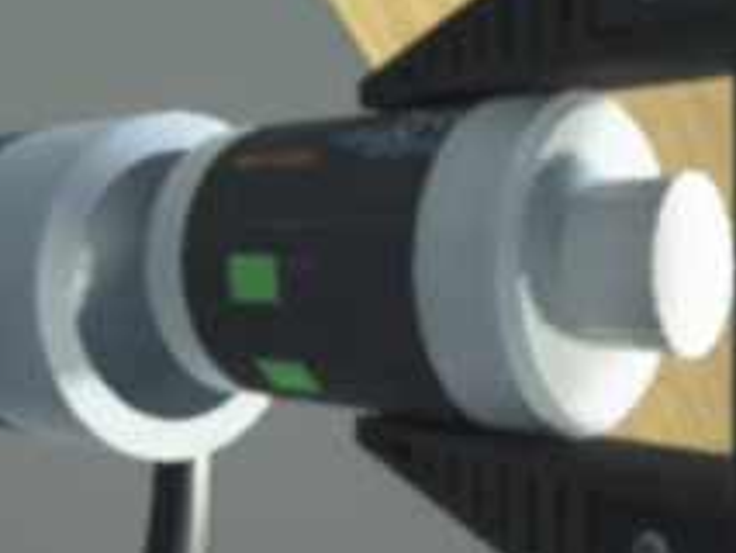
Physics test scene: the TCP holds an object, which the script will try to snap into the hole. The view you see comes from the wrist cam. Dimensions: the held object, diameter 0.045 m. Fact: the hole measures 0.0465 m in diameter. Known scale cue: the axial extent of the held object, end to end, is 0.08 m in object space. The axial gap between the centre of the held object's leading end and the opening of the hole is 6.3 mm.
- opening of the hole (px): (186, 285)
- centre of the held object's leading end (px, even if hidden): (242, 260)
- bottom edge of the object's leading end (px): (239, 379)
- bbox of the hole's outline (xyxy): [72, 149, 281, 422]
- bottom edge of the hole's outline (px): (183, 421)
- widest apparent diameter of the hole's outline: 273 px
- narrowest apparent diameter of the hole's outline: 209 px
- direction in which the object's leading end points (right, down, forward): [-0.74, 0.01, 0.67]
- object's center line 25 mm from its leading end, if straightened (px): (353, 261)
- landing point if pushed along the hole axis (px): (217, 260)
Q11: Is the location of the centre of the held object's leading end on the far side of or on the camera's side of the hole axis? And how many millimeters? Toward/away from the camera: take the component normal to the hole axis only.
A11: 7 mm to the far side
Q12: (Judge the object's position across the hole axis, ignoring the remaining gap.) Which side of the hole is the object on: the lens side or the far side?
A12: the far side
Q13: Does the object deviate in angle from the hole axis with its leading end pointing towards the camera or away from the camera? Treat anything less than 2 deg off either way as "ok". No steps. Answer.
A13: ok
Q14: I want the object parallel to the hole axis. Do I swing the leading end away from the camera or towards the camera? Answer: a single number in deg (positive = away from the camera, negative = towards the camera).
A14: 0
